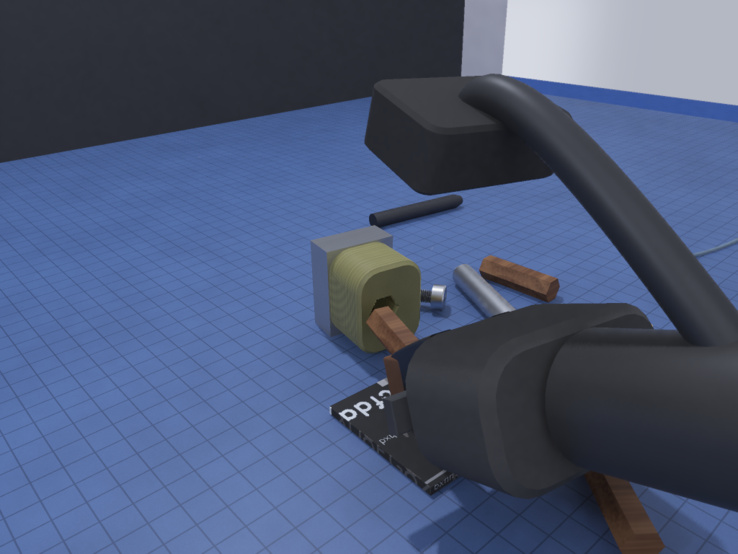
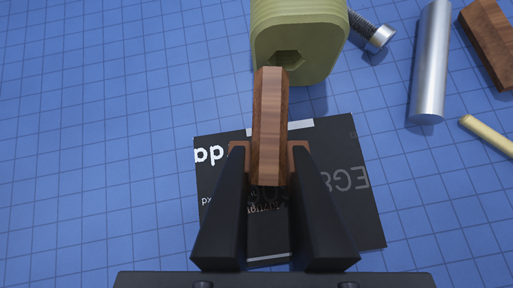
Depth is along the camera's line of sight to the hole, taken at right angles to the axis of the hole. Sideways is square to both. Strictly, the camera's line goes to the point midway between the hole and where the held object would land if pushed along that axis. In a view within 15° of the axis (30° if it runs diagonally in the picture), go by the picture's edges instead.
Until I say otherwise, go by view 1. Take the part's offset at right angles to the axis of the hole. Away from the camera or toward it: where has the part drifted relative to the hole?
Toward it
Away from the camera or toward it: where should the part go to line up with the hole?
Away from it
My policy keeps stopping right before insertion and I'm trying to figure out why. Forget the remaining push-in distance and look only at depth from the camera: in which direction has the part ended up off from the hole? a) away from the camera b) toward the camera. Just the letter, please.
b
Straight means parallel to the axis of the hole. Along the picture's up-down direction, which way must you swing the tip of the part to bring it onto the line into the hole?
Downward
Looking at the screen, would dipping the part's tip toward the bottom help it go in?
Yes
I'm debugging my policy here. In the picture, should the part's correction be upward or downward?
Upward
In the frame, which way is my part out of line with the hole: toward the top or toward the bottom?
bottom
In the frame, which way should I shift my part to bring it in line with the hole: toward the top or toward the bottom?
top
